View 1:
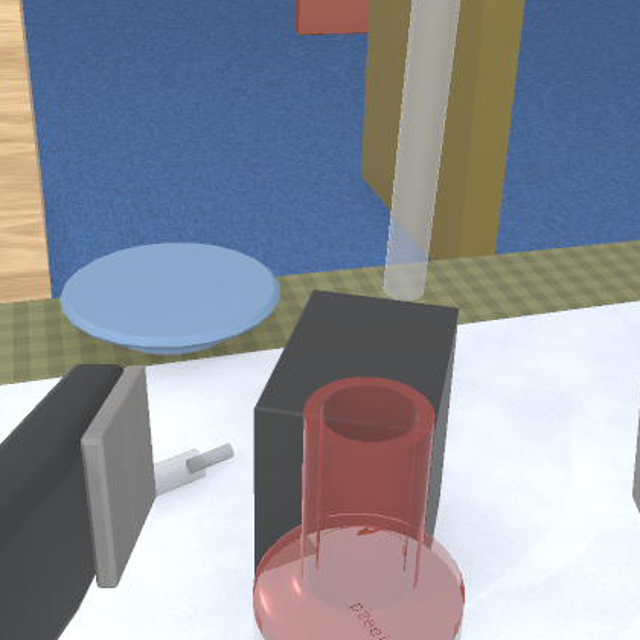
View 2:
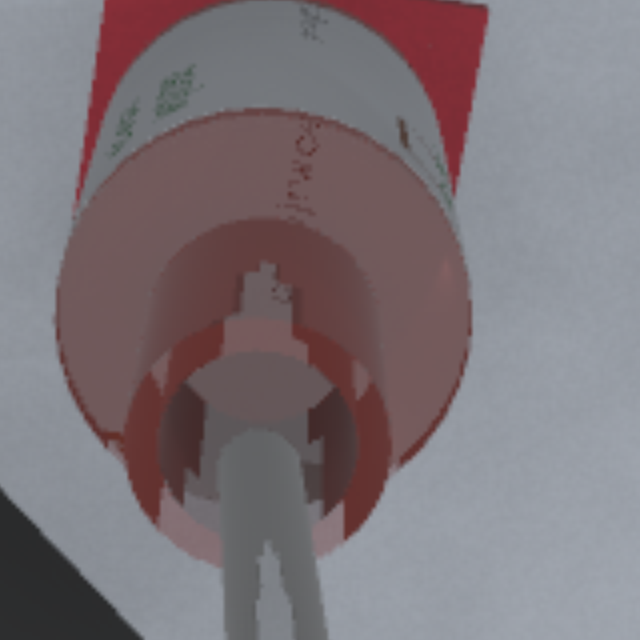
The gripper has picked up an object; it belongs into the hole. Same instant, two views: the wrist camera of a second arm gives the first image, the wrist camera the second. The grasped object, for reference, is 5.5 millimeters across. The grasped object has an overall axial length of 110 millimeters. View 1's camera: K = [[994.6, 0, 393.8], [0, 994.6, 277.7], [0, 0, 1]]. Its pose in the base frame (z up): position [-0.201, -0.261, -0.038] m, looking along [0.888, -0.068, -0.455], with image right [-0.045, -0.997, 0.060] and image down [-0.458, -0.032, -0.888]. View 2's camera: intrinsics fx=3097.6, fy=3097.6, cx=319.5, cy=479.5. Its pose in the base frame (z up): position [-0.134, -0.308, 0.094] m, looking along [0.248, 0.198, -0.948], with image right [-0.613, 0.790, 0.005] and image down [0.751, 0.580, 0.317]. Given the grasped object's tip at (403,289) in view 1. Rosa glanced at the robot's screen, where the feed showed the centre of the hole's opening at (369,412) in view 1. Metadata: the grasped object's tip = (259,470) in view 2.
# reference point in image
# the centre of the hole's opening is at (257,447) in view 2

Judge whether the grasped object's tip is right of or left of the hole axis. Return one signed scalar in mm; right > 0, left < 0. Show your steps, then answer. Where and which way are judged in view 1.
Leading end at (403,289), hole at (369,412)
Gap along the axis ≈ 24.0 mm
Pushed straight in, it lands at (393,433)
Its miss has a component of 24.8 px right
Scale that way ≈ 6.67 px/mm
Offset = 24.8 / 6.67 = 3.7 mm
=> 3.7
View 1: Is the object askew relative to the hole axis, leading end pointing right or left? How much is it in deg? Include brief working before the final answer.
Leading end at (403,289)
30 mm back along its center line: (427,82)
If it were straight, that would be at (419,74)
The difference has a component of 8.1 px right
At about 8.21 px/mm, that's 8.1 / 8.21 = 1.0 mm
Its back end leans asin(1.0 / 30) = 2° that way, so its leading end points left
=> 2° left
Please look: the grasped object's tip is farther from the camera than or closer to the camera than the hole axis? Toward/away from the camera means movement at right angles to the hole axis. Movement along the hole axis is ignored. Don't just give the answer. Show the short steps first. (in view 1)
View 1: leading end at (403,289), hole at (369,412)
View 2: leading end at (259,470), hole at (257,447)
Let g be the gap along the axis, d the offset away from view 1's camera, and s the offset to the right in view 1
s ≈ 3.7 mm
In view 1 it looks 16.9 mm out along the axis: 0.82 g + 0.57 d - 0.01 s = 16.9
In view 2 it looks 0.2 mm across the axis (right is positive): -0.63 d - 0.78 s = 0.2
Solving: g = 24.1 mm, d = -4.9 mm
=> closer
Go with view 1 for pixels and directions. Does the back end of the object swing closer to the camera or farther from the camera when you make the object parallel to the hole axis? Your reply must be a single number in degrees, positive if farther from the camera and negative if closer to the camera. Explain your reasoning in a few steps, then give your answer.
Leading end at (403,289)
30 mm back along its center line: (427,82)
If it were straight, that would be at (419,74)
The difference has a component of 6.2 px closer to the camera
At about 2.26 px/mm, that's 6.2 / 2.26 = 2.7 mm
Its back end leans asin(2.7 / 30) = 5° that way, so its leading end points farther from the camera
=> 5
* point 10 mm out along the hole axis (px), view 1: (372,356)
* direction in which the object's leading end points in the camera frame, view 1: [-0.09, 0.84, 0.53]
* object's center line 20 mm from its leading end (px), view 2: (267,545)
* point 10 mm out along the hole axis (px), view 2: (255,490)
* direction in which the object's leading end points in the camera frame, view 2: [-0.04, -0.23, 0.97]
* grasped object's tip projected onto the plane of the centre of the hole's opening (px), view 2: (264,367)
